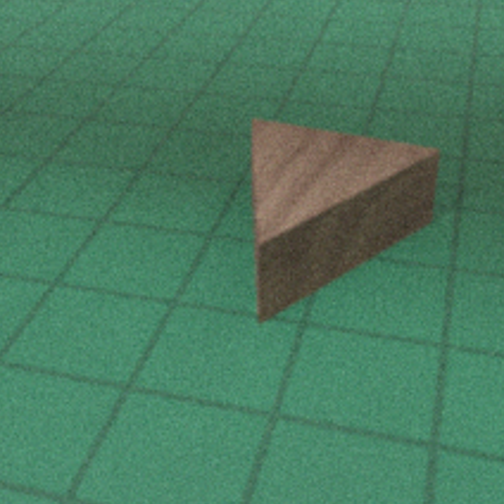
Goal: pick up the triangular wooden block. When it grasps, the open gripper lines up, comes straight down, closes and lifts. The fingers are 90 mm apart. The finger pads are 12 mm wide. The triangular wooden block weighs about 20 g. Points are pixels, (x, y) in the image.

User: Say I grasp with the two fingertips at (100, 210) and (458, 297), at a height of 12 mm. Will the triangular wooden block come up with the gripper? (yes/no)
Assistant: yes
